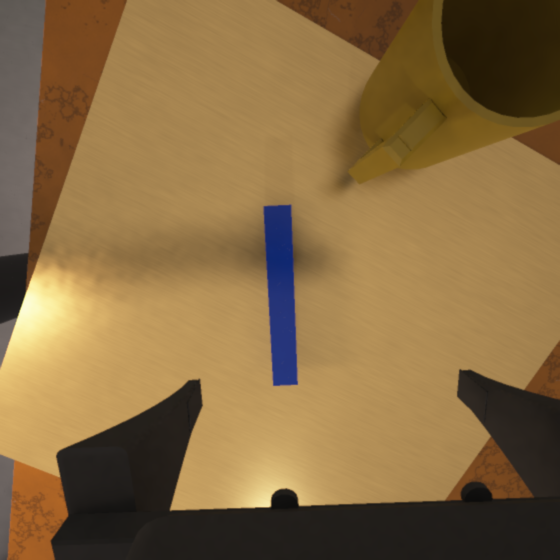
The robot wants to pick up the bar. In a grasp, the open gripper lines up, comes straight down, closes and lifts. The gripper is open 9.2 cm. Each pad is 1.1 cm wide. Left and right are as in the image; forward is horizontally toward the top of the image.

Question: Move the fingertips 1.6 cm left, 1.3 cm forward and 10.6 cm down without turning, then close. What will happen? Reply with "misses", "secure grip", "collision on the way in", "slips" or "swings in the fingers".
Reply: misses
